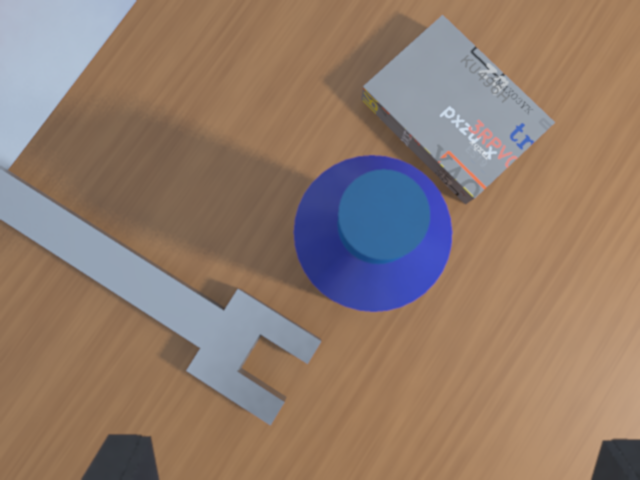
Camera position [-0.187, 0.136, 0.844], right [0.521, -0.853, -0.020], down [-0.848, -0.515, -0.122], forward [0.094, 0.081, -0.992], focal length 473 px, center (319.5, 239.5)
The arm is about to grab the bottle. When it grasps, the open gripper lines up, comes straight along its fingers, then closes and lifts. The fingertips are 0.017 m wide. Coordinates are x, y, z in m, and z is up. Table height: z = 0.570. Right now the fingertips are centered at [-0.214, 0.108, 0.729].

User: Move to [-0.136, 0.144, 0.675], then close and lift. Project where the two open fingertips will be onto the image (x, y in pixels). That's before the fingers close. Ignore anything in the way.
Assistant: [247, 167] and [521, 166]

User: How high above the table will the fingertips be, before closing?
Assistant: 0.105 m

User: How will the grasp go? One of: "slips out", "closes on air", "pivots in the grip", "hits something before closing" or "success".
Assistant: success

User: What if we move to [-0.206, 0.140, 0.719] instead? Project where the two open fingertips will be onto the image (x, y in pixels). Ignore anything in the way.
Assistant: [88, 351] and [475, 354]
